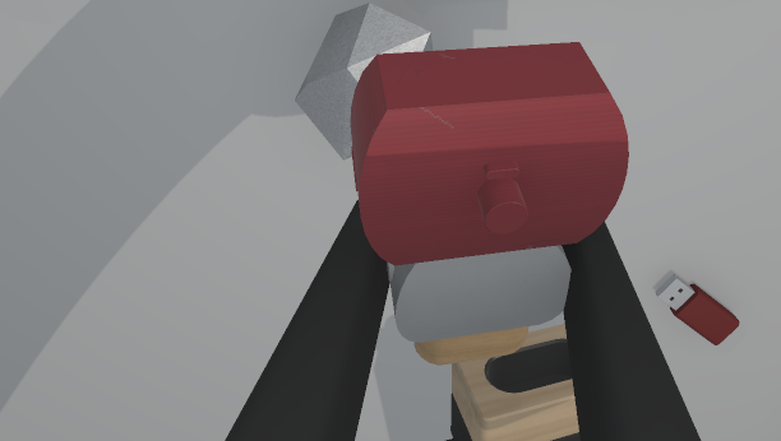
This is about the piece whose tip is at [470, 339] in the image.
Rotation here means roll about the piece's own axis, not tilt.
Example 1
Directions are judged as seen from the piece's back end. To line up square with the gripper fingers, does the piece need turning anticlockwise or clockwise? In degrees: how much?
14° clockwise
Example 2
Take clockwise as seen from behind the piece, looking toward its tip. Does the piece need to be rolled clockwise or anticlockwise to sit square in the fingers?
Clockwise
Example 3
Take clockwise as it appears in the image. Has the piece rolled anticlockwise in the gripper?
Yes
